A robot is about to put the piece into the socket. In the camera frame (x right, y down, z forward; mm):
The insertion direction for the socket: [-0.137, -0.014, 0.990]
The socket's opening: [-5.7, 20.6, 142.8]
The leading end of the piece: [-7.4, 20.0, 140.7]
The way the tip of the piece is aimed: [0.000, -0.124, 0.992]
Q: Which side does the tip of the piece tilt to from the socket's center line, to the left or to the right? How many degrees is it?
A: 8° right

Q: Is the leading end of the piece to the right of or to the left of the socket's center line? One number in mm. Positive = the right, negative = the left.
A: -1.9

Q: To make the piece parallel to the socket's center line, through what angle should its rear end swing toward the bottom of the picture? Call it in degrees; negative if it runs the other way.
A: -6

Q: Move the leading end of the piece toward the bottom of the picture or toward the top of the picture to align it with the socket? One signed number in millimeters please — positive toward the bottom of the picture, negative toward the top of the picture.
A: +0.7
